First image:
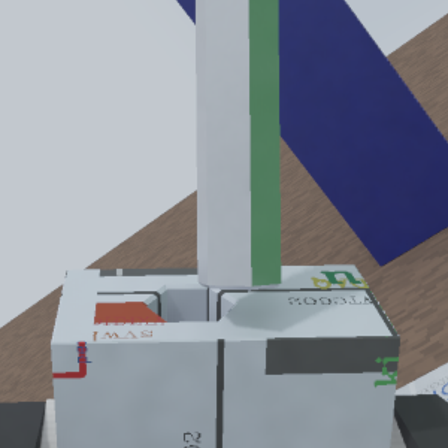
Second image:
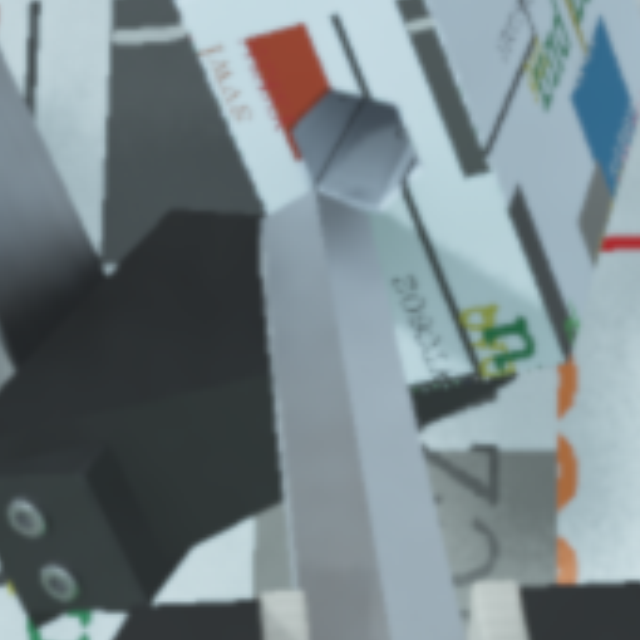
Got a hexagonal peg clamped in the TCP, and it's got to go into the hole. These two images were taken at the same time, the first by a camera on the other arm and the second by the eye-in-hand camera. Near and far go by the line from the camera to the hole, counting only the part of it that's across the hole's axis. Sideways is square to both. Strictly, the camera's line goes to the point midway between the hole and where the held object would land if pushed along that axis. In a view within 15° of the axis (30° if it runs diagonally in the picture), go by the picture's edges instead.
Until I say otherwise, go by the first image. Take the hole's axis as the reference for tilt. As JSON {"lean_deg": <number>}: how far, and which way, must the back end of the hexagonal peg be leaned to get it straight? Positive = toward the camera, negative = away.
{"lean_deg": 20}

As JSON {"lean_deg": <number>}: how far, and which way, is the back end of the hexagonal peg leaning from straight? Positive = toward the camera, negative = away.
{"lean_deg": -20}

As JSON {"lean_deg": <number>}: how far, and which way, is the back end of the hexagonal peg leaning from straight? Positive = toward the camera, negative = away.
{"lean_deg": -20}

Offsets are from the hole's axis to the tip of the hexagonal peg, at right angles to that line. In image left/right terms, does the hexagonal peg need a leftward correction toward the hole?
Yes

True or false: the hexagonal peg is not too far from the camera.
True

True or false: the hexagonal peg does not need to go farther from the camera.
False
